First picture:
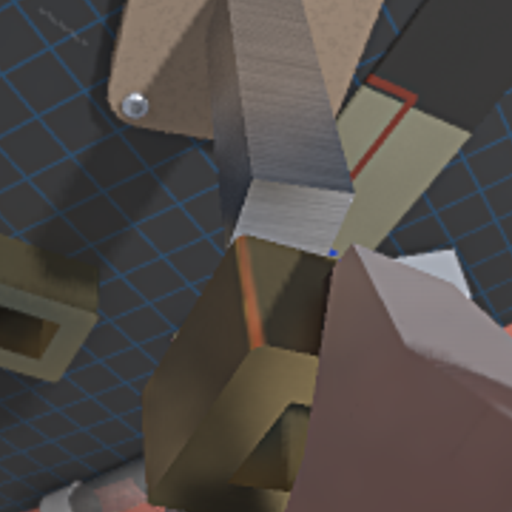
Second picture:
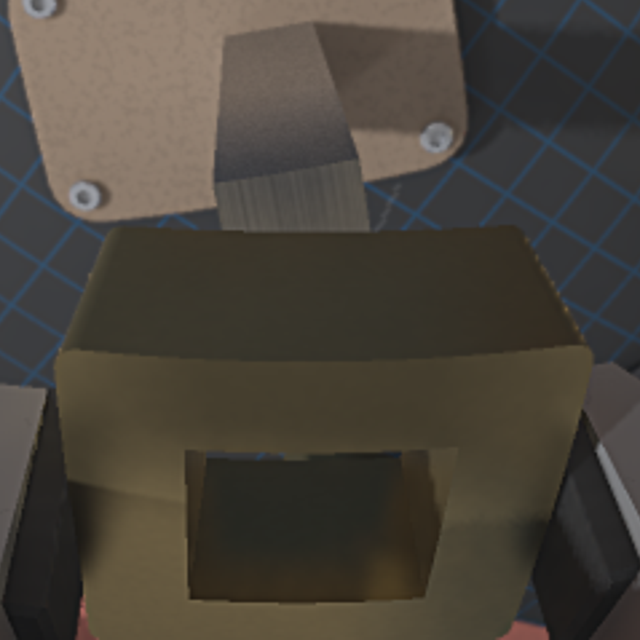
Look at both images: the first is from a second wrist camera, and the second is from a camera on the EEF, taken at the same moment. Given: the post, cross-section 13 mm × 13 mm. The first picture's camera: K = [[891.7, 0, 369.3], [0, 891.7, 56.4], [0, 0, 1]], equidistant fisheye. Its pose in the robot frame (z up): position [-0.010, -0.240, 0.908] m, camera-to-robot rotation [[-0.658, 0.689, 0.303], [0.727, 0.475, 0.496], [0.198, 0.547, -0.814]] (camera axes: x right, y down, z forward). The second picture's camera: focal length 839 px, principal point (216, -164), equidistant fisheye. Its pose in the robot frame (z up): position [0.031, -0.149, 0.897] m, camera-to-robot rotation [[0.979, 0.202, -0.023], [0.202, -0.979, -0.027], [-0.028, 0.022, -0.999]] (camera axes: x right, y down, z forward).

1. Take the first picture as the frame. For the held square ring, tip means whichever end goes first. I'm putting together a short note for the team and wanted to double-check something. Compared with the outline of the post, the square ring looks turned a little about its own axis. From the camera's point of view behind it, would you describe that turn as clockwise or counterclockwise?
Clockwise
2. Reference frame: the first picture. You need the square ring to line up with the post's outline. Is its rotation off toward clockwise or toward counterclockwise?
It's off toward clockwise.
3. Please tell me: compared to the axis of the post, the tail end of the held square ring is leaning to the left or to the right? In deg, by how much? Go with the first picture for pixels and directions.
right, 1 degree
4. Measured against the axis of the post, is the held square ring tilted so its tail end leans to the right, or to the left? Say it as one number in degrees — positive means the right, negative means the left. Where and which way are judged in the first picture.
+1
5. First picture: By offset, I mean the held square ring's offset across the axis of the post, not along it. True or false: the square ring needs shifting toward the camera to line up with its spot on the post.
False
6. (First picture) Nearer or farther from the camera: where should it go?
farther
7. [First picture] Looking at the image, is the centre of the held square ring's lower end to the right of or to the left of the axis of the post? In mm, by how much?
left, 1.5 mm
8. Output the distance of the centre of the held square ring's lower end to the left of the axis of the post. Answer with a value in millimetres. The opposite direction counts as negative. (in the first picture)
+1.5
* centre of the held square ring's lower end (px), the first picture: (300, 349)
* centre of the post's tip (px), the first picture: (289, 225)
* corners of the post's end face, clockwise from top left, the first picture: (252, 178), (355, 193), (322, 266), (226, 254)
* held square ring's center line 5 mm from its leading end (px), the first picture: (307, 385)
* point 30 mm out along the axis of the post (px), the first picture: (330, 428)
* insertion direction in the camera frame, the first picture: [-0.20, -0.55, 0.81]
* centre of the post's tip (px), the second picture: (297, 235)
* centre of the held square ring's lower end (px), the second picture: (309, 391)
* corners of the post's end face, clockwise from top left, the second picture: (212, 183), (359, 158), (377, 280), (237, 304)
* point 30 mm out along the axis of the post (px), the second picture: (326, 464)
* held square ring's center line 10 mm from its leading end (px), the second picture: (313, 490)
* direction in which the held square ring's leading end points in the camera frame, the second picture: [0.07, -0.03, 1.00]
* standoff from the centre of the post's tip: 20.3 mm
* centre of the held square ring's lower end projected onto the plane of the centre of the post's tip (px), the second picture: (293, 253)
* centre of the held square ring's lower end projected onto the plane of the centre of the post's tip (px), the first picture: (276, 219)
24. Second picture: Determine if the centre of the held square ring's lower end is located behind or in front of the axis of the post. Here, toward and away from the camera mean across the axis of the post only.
behind
